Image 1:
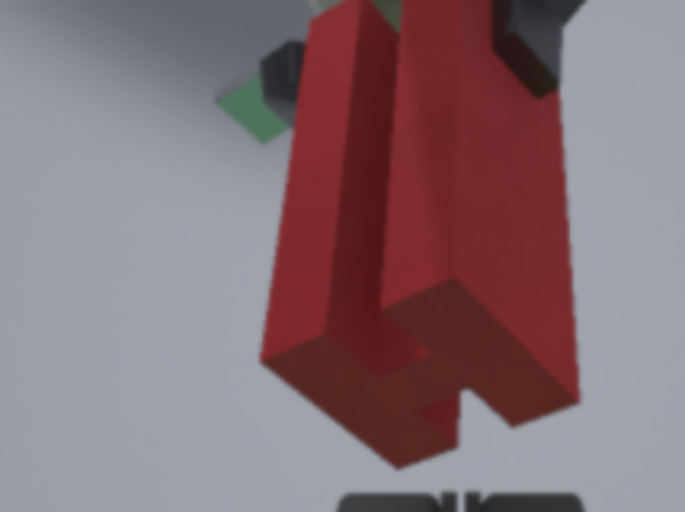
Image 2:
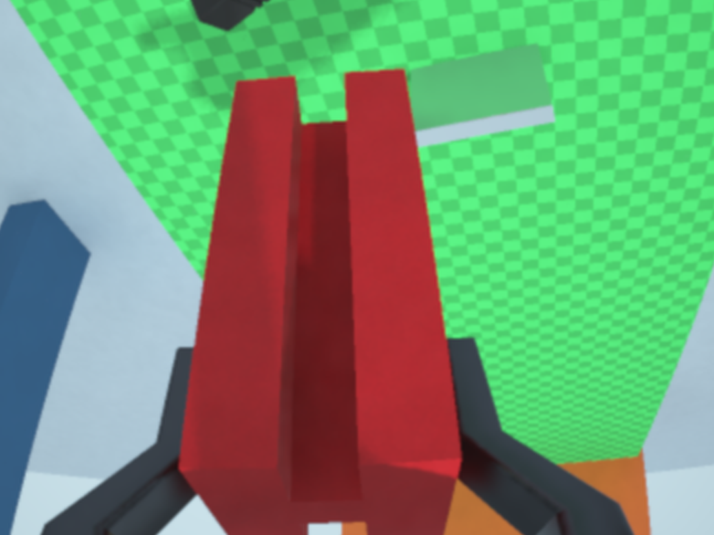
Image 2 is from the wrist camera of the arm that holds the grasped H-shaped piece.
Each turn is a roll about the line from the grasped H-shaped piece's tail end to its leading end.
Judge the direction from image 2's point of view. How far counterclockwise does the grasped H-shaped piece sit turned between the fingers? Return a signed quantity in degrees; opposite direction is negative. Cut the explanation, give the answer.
3.9
